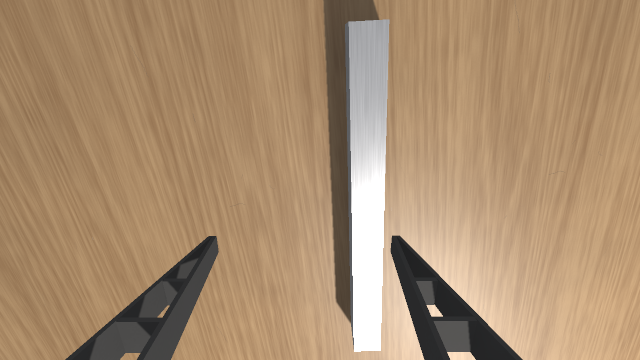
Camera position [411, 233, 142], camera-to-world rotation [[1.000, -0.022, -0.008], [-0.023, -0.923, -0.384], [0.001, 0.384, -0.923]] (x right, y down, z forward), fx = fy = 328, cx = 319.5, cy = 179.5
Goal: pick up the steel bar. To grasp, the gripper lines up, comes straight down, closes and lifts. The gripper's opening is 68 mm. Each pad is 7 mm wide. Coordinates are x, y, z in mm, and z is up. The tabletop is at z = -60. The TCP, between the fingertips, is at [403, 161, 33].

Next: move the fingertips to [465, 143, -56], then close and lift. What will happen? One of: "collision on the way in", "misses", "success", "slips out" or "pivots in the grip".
collision on the way in

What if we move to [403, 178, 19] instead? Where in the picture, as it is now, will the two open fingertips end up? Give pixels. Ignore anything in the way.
[221, 190] and [386, 190]

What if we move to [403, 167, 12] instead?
[228, 207] and [382, 207]
